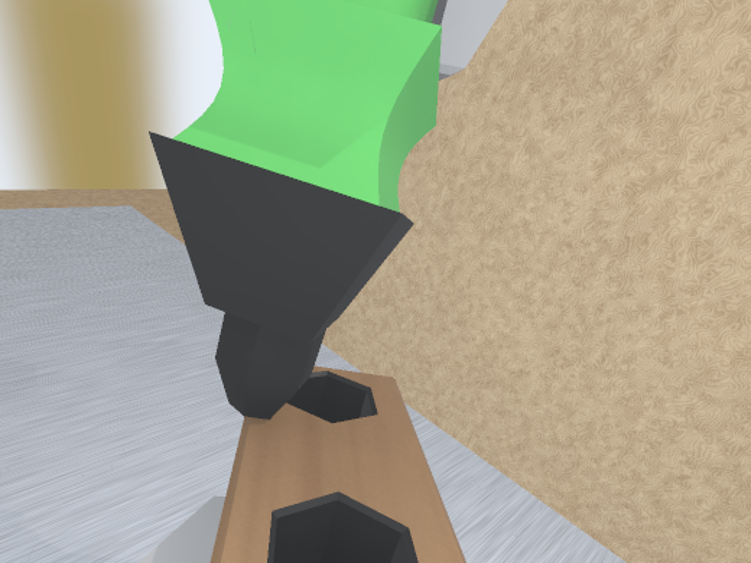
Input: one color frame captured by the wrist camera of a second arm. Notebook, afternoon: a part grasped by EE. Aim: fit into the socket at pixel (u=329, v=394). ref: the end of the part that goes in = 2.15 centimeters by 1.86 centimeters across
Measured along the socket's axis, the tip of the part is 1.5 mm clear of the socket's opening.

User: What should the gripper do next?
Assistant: Tilt the part's rear end 8° left and 5° closer to the camera, pivoting on its leading end. Turn it 17° counterclockwise, as seen from its rear end. Shift the part 17 mm right and 14 mm farther from the camera. Then slide it straight in.
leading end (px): (253, 406)
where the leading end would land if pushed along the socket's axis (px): (253, 412)
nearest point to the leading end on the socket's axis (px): (330, 389)
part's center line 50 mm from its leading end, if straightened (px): (282, 146)
